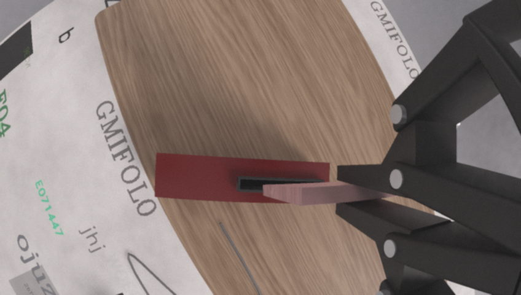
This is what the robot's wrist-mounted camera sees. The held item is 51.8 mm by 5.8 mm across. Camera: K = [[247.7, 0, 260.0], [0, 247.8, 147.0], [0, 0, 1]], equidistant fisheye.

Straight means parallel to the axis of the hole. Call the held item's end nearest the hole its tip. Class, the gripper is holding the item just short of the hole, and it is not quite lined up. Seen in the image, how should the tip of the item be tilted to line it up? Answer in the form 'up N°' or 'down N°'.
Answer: up 4°

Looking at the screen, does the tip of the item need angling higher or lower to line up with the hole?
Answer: Higher

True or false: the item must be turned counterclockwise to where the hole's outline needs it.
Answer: False

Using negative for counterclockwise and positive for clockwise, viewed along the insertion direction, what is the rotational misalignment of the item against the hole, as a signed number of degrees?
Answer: -4°

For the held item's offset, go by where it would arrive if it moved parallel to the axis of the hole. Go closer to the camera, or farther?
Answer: Closer.
